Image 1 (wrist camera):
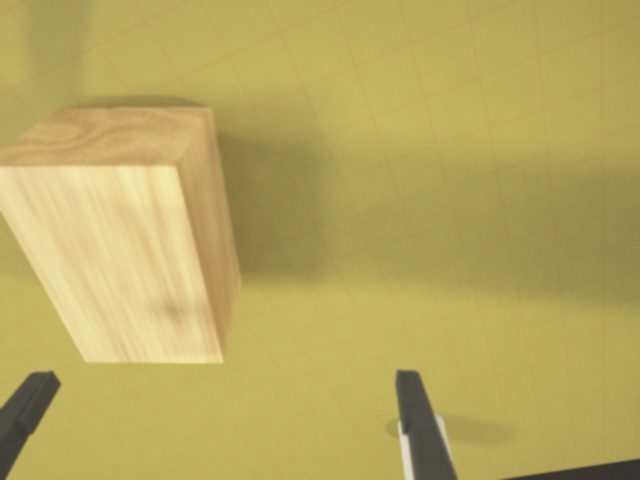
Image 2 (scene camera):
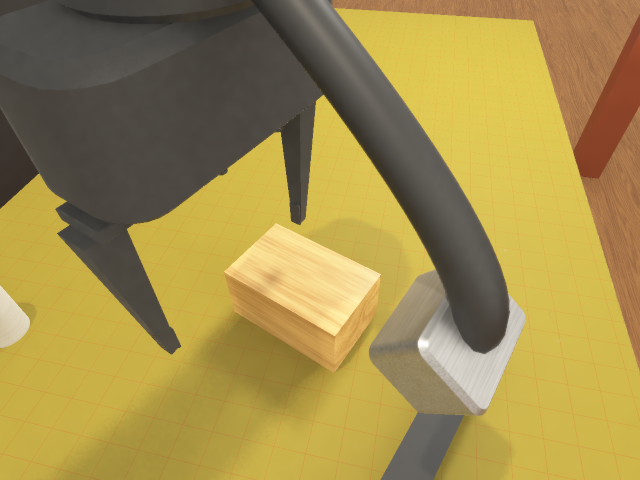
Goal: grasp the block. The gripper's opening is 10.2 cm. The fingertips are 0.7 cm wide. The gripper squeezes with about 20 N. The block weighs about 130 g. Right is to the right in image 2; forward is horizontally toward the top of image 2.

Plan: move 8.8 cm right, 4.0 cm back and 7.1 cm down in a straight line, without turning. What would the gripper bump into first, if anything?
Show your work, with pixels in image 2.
Path of the gripper's tip: [243, 276] to [393, 396]
Height above the table: 7.3 cm to 0.2 cm
After 4.7 cm, a finger hits the block at [354, 272].
Answer: The block
